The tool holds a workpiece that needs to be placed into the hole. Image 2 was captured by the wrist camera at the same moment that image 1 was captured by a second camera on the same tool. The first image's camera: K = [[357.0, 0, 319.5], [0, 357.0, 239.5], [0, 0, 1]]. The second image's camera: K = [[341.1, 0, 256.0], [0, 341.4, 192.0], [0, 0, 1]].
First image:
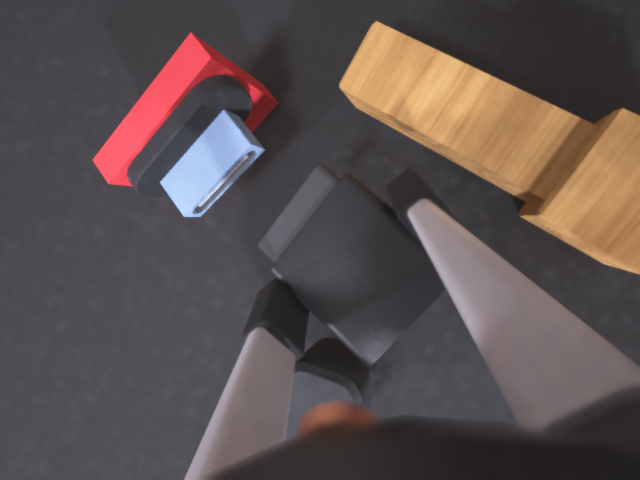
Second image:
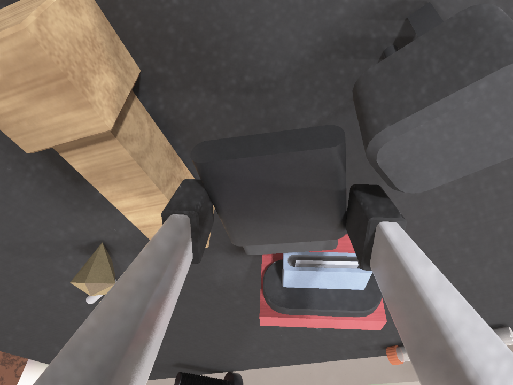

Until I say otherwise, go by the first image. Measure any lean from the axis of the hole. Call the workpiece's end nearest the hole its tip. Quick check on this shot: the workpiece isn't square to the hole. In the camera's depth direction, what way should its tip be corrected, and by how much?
Toward the camera, 3.9°
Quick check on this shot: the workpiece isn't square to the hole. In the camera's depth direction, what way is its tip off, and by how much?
Away from the camera, 3.9°
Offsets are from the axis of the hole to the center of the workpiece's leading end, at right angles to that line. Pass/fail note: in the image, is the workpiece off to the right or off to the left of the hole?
Off to the right
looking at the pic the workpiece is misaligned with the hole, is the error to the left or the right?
to the right
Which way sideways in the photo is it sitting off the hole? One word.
right
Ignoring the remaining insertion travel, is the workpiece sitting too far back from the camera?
No.
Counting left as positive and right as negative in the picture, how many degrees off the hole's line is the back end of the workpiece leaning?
-9.3°
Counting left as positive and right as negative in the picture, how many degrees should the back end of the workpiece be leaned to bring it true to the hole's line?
9.3°
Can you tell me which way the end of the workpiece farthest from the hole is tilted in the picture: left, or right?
Right
